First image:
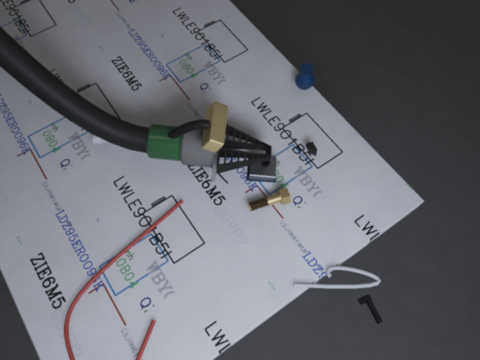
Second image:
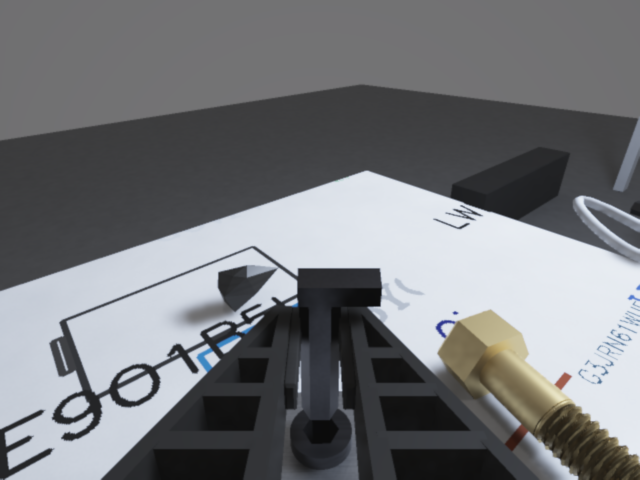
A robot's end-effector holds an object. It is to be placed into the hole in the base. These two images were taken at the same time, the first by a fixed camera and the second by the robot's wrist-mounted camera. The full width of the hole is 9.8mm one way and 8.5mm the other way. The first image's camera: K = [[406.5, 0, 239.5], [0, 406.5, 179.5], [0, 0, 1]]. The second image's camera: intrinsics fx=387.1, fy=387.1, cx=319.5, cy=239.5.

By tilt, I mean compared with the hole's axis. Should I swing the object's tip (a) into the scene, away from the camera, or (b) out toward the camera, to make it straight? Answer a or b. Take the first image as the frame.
b
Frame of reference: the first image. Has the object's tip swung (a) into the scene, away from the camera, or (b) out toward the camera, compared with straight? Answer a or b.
a
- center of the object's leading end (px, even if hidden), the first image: (266, 159)
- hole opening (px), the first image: (265, 162)
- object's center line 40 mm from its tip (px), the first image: (269, 148)
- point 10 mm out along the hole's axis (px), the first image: (266, 159)
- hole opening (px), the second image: (320, 429)
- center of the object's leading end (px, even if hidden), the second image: (320, 408)
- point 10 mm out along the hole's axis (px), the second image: (319, 402)
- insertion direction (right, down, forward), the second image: [0.03, 0.90, 0.43]
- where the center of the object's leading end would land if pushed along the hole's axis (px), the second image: (320, 429)
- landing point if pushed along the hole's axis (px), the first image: (265, 162)
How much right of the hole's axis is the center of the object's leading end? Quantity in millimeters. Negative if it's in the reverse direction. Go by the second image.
0.0
